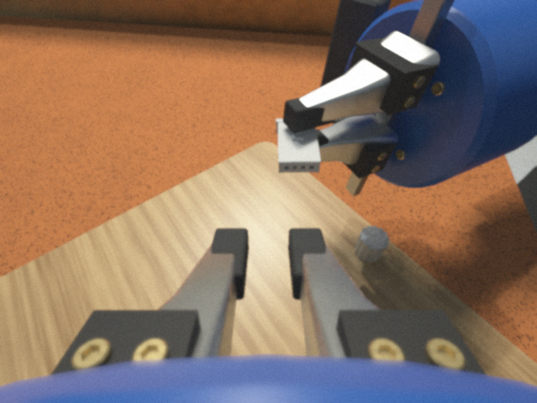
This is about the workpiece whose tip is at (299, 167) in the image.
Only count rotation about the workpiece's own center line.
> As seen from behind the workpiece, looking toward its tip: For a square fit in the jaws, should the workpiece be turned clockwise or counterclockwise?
counterclockwise
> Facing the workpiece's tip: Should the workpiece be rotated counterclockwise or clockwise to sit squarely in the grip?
clockwise
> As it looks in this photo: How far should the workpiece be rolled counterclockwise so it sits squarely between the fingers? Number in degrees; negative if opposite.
-6
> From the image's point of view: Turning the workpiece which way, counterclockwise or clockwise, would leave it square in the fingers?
clockwise
